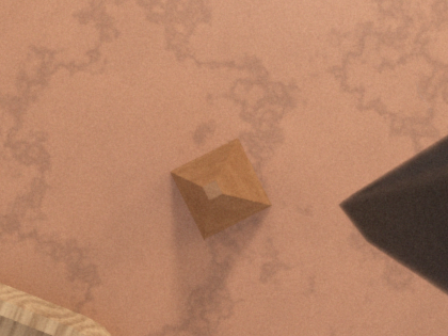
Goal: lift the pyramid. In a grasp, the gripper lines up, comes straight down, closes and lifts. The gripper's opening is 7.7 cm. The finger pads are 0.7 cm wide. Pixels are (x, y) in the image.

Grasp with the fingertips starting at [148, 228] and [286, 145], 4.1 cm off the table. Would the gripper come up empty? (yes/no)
no
